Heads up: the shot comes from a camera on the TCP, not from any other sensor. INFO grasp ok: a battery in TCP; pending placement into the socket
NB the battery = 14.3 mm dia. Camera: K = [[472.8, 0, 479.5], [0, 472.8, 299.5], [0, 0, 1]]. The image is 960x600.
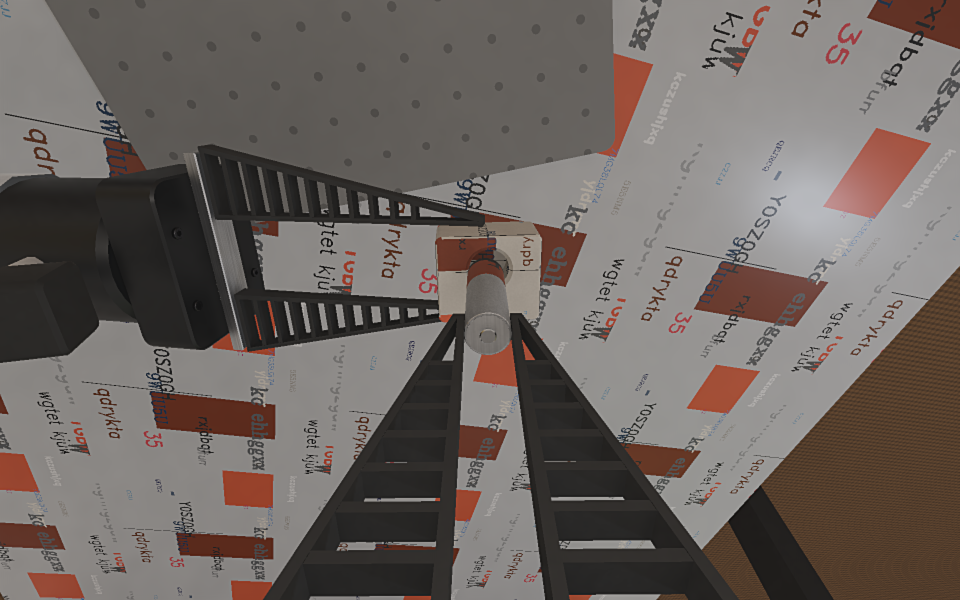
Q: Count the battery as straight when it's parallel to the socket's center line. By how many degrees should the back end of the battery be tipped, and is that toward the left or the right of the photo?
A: 3°, toward the right.
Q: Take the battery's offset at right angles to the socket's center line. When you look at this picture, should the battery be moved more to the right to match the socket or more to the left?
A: right
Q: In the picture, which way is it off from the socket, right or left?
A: left
